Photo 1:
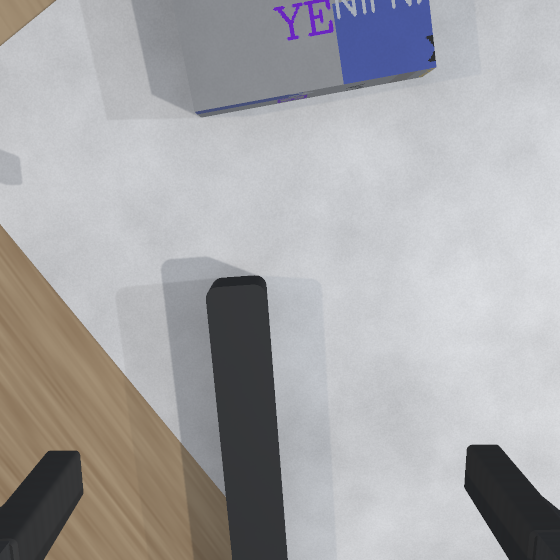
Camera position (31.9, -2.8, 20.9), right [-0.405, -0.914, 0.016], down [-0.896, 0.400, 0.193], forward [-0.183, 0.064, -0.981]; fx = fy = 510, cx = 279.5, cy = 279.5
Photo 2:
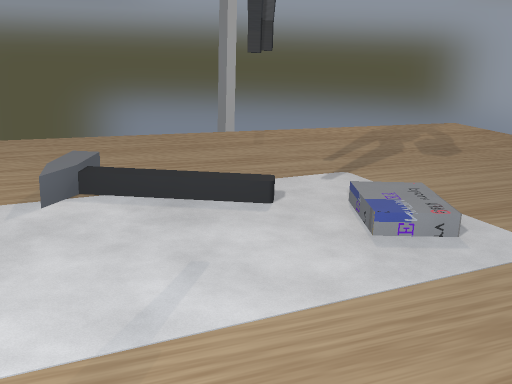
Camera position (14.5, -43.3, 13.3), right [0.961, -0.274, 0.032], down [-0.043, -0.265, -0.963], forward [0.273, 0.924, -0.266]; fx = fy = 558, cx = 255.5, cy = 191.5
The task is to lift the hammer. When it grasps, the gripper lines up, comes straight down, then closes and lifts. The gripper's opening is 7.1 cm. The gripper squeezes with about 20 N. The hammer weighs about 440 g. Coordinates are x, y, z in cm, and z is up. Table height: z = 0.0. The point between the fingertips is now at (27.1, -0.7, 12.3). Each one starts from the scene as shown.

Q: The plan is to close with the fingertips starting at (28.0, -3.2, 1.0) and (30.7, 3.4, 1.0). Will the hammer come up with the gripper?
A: No

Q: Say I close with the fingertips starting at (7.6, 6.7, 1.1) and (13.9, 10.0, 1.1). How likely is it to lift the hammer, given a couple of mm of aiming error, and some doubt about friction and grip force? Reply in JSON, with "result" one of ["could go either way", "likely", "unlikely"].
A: {"result": "unlikely"}

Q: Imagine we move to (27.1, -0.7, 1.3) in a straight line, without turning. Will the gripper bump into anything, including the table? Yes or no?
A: No
